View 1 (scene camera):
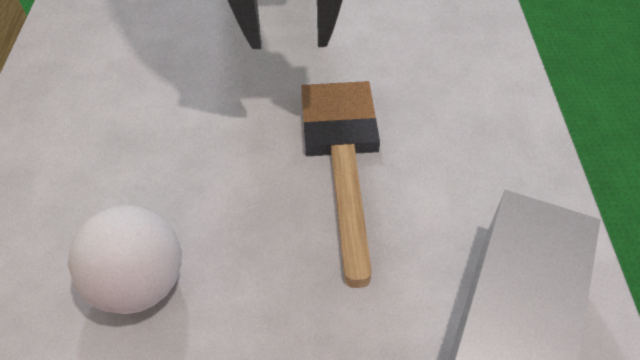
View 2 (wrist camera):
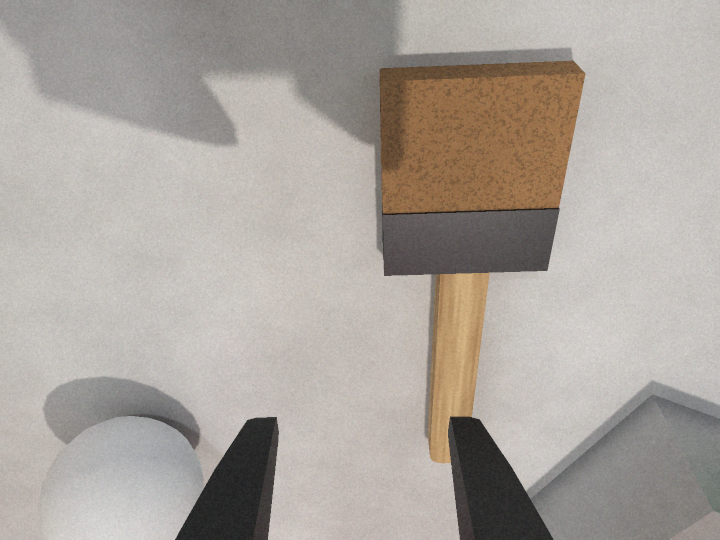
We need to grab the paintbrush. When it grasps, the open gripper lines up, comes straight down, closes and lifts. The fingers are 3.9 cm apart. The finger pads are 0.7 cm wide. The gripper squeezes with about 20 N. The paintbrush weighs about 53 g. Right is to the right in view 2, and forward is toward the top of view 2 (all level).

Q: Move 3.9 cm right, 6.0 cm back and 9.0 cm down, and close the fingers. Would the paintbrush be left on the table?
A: No.
